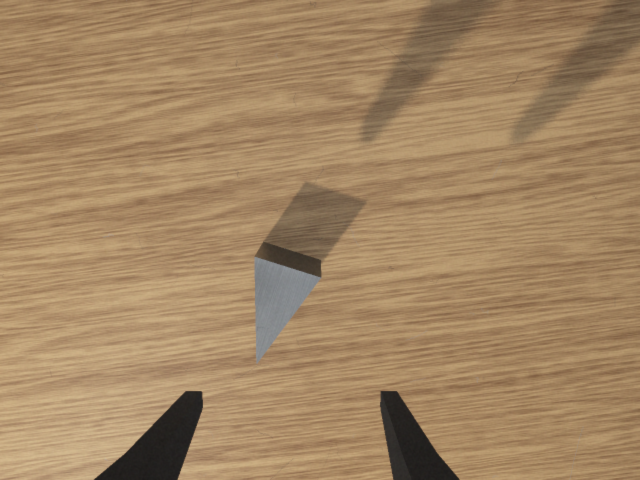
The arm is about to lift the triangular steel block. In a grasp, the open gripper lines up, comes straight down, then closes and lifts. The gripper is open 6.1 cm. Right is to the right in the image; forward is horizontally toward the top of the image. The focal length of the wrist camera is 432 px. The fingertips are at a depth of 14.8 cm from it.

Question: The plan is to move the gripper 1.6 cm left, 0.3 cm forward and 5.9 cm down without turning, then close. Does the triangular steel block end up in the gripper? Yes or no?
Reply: Yes
